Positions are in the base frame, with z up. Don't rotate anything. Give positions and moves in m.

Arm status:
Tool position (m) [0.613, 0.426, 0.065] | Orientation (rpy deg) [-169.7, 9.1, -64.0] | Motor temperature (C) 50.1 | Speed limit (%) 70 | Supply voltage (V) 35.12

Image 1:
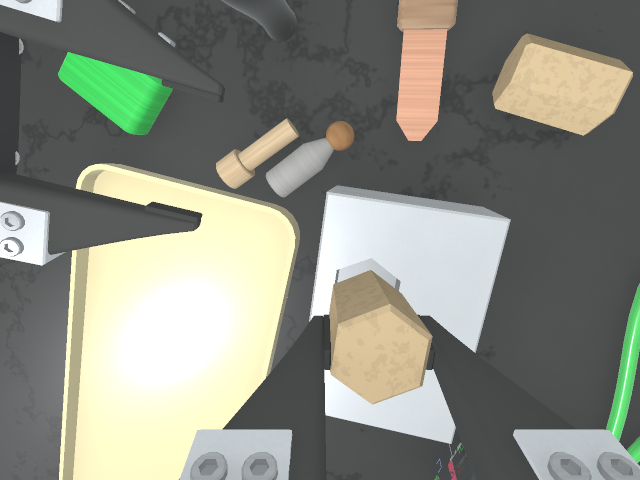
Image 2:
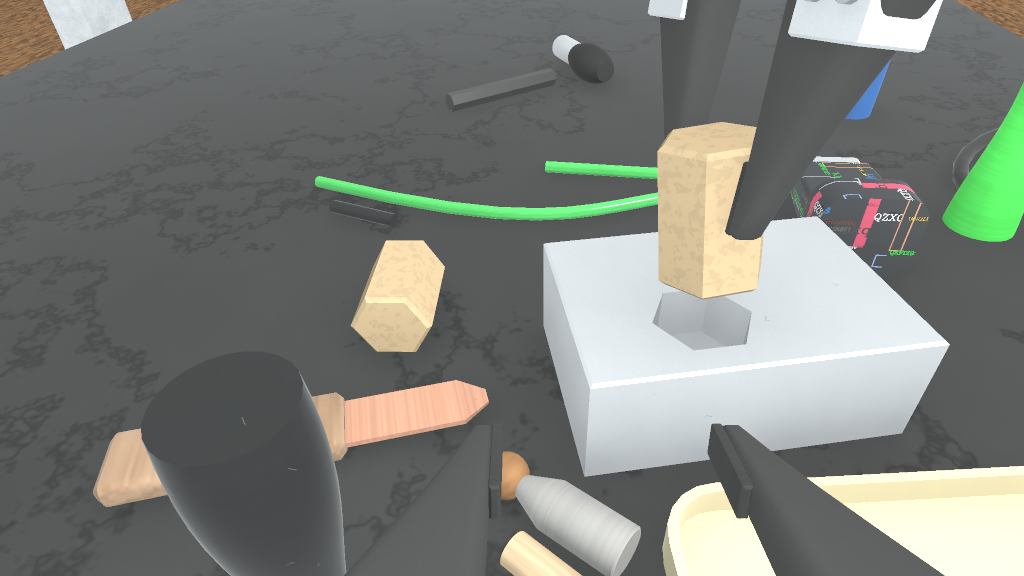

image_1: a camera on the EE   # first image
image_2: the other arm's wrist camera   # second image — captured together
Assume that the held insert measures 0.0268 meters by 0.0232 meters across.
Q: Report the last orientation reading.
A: [-169.7, 9.1, -64.0]
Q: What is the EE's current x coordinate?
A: 0.613 m
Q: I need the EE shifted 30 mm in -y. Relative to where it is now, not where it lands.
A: [0.000, -0.030, 0.000]
